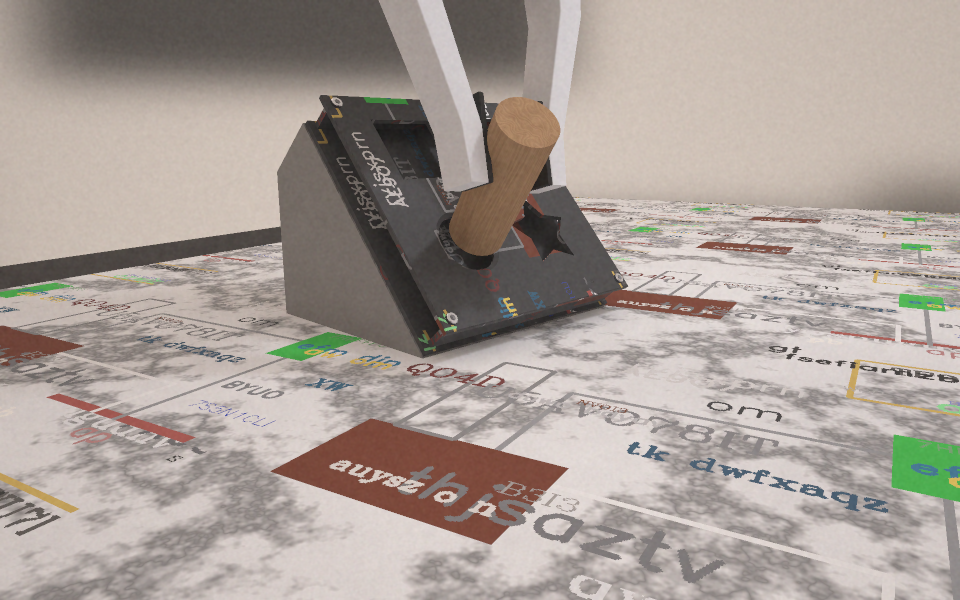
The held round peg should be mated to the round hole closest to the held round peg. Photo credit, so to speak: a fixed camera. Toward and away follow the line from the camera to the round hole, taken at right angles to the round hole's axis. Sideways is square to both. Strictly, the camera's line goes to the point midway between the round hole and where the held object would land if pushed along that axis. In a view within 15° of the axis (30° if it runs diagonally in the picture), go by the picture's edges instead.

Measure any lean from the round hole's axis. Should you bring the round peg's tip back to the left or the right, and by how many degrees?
The left, 11°
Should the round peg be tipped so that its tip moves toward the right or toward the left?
Its tip should move toward the left.
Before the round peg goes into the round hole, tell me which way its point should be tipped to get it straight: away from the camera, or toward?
Toward
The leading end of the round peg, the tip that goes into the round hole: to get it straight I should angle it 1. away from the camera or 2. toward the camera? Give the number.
2
